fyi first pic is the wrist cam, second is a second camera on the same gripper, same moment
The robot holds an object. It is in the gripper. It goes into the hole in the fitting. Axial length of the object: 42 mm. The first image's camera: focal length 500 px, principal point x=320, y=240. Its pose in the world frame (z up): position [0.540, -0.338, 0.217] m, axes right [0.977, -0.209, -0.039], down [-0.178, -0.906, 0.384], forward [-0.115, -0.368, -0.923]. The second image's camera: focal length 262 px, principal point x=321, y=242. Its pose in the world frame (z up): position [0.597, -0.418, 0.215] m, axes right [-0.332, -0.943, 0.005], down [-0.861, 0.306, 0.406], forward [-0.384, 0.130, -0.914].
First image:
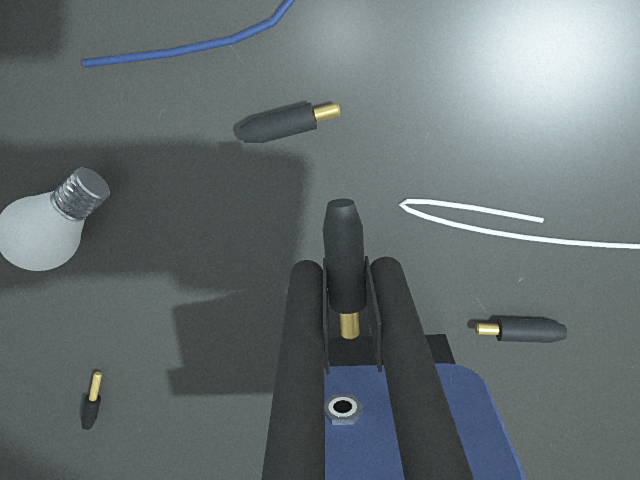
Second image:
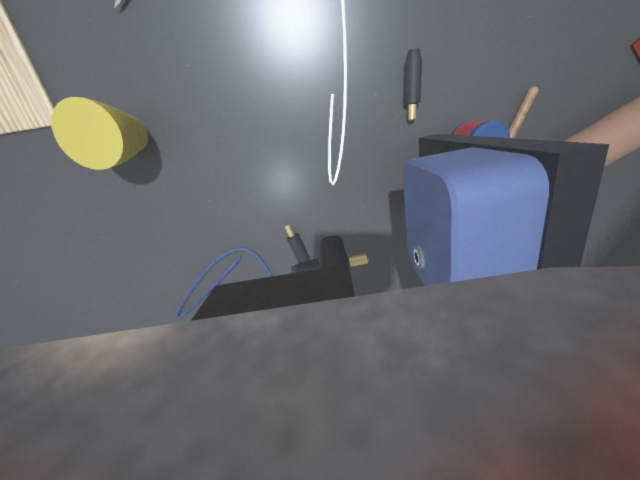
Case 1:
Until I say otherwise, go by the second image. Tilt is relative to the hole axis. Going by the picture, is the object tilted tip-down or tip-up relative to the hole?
tip-up

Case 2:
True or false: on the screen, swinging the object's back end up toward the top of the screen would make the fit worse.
False

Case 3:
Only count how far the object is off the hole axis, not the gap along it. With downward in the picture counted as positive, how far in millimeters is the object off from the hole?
-3.9 mm

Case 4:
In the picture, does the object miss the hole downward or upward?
It misses upward in the picture.
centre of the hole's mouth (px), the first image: x=342, y=406
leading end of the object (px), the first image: x=350, y=335
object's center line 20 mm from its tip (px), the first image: x=346, y=276
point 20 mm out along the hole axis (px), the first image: x=339, y=353
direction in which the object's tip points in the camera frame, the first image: [0.09, 0.92, 0.39]
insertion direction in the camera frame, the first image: [0.06, 0.92, 0.38]
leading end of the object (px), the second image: x=368, y=258
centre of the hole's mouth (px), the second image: x=416, y=257
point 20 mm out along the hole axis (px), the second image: x=379, y=263
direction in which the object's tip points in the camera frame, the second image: [0.98, -0.20, -0.07]
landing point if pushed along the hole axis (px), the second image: x=415, y=250
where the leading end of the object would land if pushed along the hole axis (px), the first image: x=353, y=402
